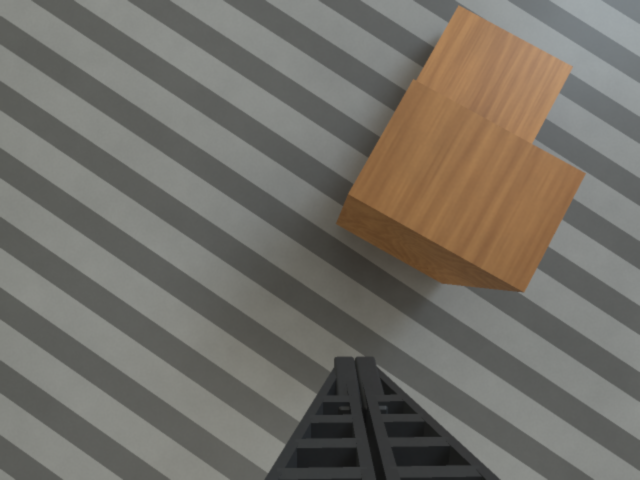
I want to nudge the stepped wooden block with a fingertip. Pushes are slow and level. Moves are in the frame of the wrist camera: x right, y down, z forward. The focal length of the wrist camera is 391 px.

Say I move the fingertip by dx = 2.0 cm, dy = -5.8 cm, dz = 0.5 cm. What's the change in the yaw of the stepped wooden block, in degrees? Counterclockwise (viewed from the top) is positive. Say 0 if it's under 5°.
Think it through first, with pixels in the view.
The push goes from [353, 372] to [423, 162].
In the view, it goes mostly up.
The center of mass is at [445, 171]. Projected to the push's height, it's at [478, 145].
The push's line passes left of the center of mass.
Pushing up, left of the center of mass, turns it clockwise.
Answer: -12

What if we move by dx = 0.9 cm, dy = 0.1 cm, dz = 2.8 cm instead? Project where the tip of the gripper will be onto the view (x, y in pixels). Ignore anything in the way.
[373, 349]

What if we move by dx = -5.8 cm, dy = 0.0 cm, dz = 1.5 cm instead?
[164, 357]

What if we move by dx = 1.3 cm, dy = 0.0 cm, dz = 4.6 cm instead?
[378, 332]

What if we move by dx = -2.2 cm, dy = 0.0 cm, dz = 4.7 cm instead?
[287, 332]

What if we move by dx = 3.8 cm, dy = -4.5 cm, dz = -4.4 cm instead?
[616, 183]

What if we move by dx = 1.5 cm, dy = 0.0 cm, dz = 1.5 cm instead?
[396, 356]

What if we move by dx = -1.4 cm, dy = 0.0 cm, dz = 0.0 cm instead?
[301, 372]
